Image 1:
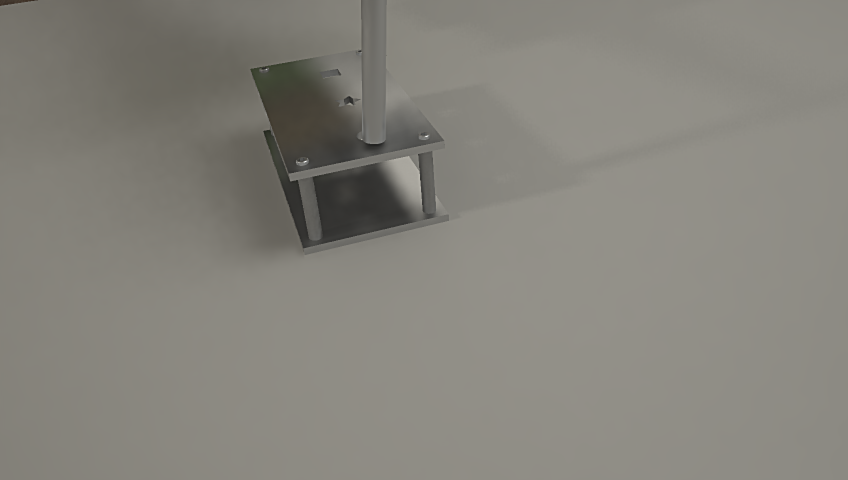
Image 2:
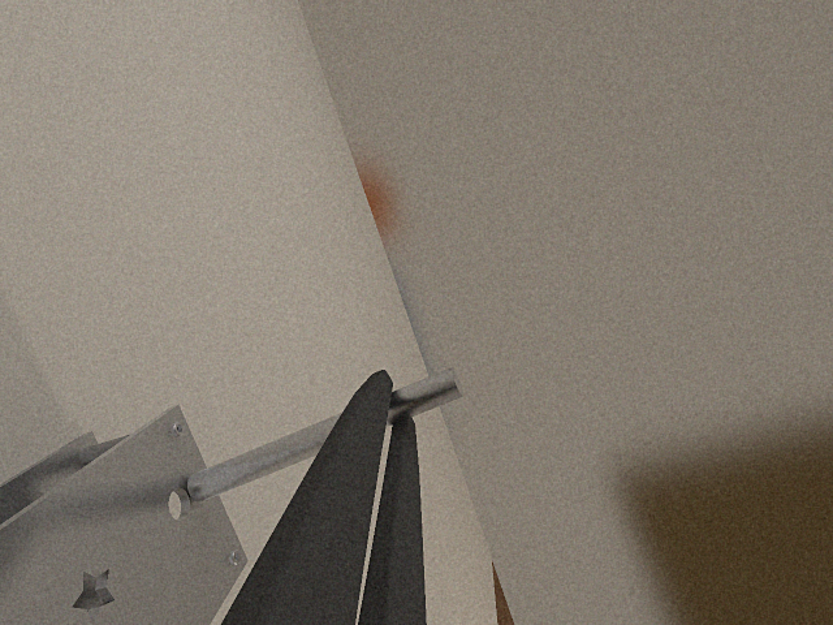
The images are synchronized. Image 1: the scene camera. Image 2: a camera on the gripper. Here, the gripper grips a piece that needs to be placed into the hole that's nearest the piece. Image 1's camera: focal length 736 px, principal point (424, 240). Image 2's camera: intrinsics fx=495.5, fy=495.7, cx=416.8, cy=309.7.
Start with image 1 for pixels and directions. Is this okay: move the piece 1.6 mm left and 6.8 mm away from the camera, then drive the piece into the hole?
Not yet. Tilt the piece's back end 6 degrees left, pivoting on its tip. Then make that move, and guide it straight in.
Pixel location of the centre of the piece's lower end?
(373, 139)
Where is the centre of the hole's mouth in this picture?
(368, 134)
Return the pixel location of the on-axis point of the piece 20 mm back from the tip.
(373, 82)
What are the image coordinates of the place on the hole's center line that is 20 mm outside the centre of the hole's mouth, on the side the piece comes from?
(361, 80)
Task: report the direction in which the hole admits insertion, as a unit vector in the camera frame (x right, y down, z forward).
[0.07, 0.82, 0.57]
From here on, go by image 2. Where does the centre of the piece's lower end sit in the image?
(197, 487)
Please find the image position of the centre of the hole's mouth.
(179, 504)
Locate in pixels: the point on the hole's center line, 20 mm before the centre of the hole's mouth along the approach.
(246, 485)
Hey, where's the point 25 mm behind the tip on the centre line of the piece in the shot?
(274, 456)
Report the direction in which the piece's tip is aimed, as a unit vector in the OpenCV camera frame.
[-0.90, 0.40, 0.17]
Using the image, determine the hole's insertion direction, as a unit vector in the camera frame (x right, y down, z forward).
[-0.94, 0.30, 0.15]
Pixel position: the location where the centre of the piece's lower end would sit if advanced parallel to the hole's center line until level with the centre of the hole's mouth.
(193, 488)
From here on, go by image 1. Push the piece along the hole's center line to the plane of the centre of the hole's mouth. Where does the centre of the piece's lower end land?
(374, 143)
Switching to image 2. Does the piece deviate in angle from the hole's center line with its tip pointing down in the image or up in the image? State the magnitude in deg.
Down, 6 degrees
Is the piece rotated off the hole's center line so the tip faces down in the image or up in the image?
Down
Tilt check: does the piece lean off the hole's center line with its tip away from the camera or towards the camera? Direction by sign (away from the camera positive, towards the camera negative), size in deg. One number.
3
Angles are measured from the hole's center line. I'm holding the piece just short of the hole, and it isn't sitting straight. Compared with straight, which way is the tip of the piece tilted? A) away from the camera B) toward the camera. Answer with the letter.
A
